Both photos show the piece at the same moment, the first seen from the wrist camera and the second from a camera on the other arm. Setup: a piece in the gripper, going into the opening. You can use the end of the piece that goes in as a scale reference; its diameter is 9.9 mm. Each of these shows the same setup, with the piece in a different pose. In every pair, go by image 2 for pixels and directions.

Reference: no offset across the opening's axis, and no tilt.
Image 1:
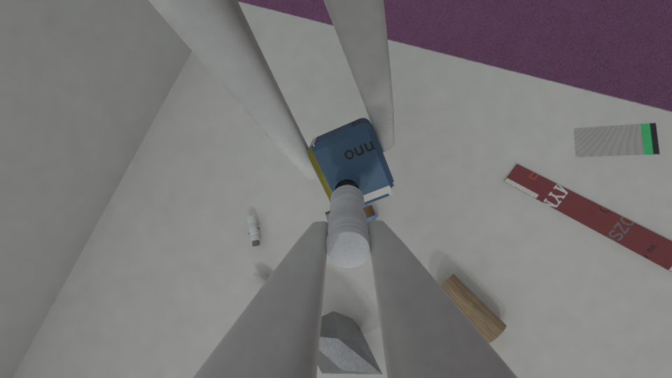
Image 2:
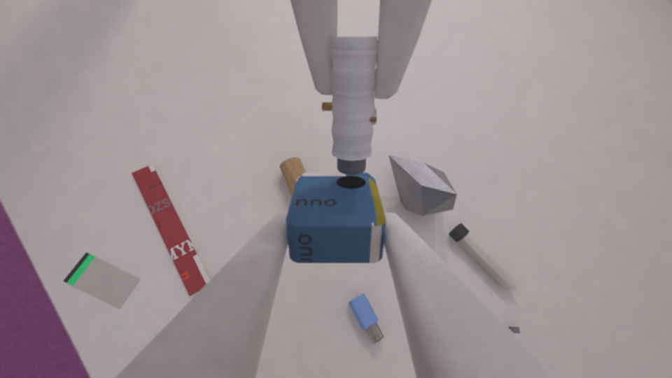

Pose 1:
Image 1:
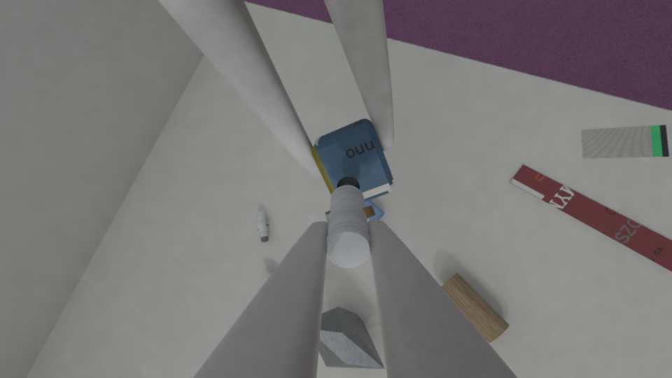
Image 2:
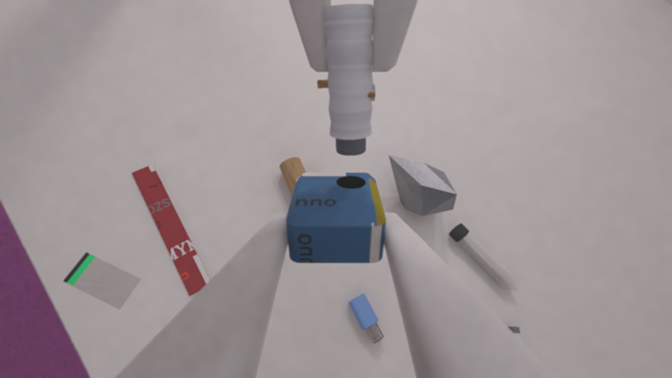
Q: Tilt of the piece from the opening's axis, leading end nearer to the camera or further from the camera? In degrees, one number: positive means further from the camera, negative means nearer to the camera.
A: -0.6
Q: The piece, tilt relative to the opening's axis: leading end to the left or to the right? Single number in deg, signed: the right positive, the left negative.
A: +2.0
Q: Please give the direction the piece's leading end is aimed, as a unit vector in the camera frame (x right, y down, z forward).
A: [0.03, 0.89, 0.45]

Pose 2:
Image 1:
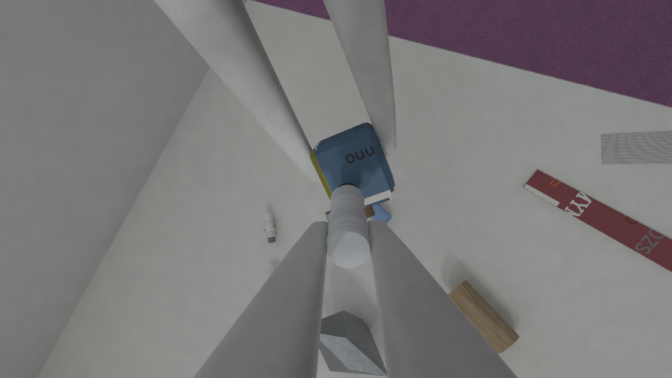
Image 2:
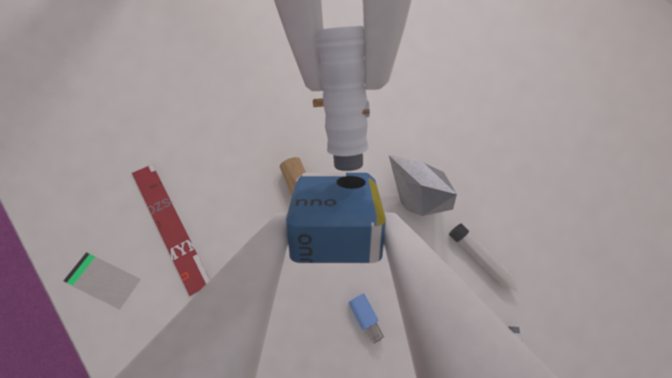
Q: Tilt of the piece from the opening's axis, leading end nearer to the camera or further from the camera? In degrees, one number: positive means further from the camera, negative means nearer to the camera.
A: -1.5
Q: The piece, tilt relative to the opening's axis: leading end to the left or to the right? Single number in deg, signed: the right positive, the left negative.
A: +4.4
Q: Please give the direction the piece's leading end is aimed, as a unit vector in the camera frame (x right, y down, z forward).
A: [0.07, 0.90, 0.43]
